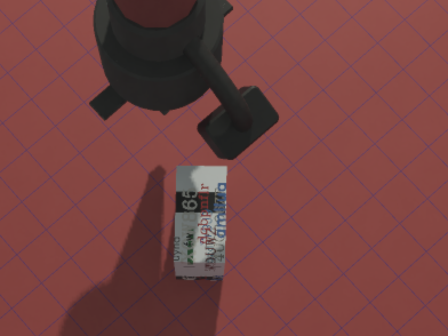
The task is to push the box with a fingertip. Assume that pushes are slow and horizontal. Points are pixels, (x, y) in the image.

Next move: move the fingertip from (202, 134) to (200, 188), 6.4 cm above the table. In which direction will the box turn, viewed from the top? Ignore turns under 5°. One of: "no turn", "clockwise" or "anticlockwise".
no turn
